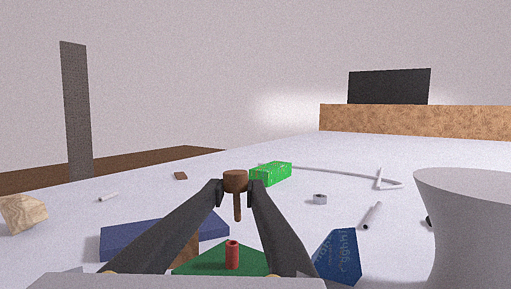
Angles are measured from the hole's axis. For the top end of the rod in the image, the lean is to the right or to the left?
left
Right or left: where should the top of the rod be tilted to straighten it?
right
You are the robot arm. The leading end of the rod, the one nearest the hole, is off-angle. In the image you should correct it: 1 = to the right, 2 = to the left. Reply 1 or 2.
2
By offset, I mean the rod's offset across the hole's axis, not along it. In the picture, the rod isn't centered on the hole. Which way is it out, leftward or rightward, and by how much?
Rightward, 4 mm
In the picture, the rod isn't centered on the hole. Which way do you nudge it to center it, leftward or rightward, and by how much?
Leftward, 4 mm
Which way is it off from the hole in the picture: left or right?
Right
